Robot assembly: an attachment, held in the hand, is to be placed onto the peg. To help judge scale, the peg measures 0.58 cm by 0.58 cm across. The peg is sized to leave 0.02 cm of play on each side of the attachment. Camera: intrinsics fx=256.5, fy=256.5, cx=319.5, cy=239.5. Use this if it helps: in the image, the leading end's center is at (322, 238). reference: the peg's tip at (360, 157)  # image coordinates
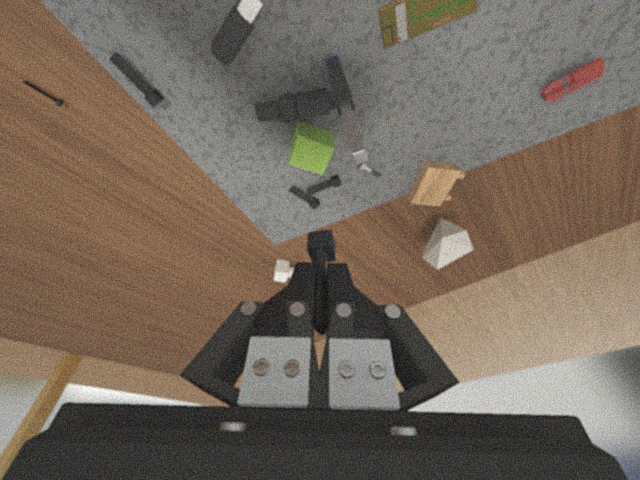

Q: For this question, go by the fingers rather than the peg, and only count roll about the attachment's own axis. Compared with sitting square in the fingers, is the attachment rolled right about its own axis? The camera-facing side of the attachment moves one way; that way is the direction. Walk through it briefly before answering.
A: Across its leading end, its midline runs from (310, 239) to (333, 236)
Square in the fingers, that would run from (310, 238) to (333, 238)
So it's rolled about 13° left
Answer: no
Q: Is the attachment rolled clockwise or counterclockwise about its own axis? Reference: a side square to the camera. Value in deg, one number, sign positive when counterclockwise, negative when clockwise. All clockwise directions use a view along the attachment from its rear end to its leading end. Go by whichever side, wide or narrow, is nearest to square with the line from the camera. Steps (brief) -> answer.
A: Across its leading end, its midline runs from (310, 239) to (333, 236)
Square to the camera, that would run from (310, 238) to (333, 238)
So it's rolled about 13° counterclockwise
Answer: 13
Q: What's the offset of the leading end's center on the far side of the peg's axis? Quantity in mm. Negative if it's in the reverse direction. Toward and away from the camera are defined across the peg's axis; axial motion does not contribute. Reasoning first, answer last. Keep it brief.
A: Leading end at (322, 238), peg at (360, 157)
Gap along the axis ≈ 22.3 mm
Pushed straight on, it lands at (320, 206)
Its miss has a component of 40.8 px away from the camera
Scale that way ≈ 1.78 px/mm
Offset = 40.8 / 1.78 = 22.9 mm
Answer: 22.9
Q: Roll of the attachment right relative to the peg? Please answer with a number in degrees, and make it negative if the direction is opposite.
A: 8
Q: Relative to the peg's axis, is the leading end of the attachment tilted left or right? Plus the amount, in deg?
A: right, 4°
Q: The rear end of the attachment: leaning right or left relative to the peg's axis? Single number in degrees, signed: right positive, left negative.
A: -4
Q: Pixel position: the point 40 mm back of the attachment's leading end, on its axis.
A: (320, 324)
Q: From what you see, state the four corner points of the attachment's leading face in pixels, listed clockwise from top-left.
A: (307, 231), (331, 228), (335, 244), (313, 247)
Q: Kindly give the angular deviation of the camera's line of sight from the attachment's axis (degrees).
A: 48°
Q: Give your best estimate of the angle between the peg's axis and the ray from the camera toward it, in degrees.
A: 31°
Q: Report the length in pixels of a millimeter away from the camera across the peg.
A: 2.1
